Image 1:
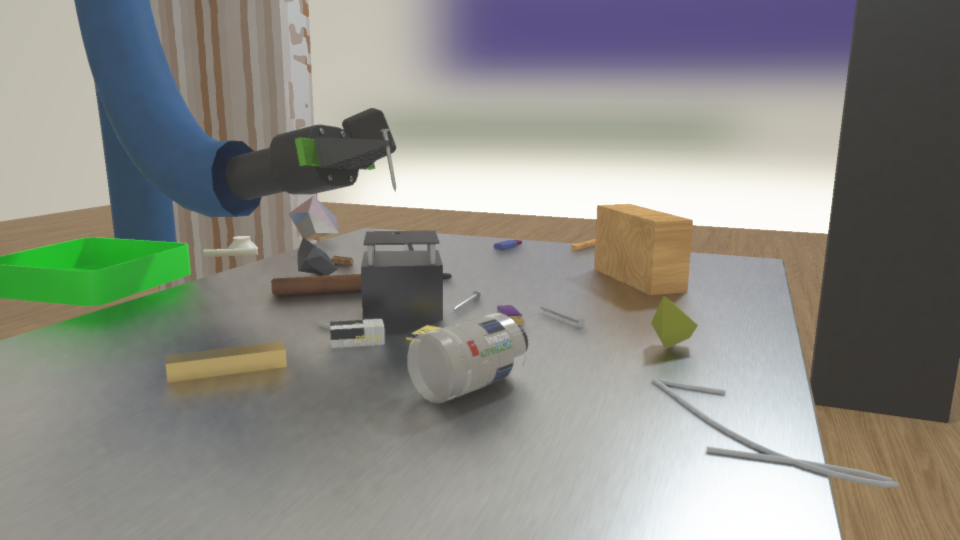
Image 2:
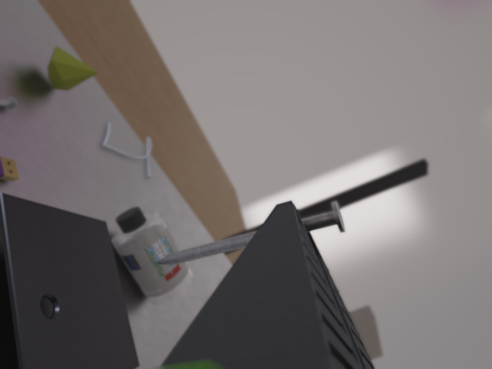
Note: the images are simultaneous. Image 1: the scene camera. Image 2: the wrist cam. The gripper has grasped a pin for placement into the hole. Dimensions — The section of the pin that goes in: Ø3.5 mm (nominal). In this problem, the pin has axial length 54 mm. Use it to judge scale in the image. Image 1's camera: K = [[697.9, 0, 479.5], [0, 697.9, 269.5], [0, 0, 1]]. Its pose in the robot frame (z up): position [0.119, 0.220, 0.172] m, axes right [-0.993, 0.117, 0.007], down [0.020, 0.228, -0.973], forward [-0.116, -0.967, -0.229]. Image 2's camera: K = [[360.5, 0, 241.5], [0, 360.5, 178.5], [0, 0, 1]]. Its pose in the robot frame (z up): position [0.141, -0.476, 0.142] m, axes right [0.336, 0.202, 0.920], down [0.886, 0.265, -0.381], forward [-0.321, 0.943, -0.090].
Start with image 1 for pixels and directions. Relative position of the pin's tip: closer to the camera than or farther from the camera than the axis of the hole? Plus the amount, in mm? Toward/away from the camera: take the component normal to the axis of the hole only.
0 mm
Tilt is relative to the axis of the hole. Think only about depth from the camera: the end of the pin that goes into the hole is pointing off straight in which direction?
Toward the camera
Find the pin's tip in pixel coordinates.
(395,192)
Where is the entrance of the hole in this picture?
(396,233)
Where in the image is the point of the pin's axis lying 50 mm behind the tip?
(385,134)
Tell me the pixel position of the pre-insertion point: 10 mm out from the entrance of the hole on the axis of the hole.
(396,221)
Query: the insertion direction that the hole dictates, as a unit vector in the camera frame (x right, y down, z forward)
[-0.01, 0.97, 0.23]
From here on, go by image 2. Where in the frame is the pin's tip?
(156,263)
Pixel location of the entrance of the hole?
(49,306)
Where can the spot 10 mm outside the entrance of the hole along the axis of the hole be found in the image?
(79,294)
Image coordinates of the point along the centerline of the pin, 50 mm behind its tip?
(326,220)
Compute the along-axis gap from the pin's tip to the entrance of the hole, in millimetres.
35 mm
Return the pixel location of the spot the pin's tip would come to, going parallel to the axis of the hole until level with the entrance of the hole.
(50,305)
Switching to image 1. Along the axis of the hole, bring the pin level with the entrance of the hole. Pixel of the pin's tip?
(396,233)
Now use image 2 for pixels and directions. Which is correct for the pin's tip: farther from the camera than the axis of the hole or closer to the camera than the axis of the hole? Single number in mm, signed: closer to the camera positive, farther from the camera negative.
0
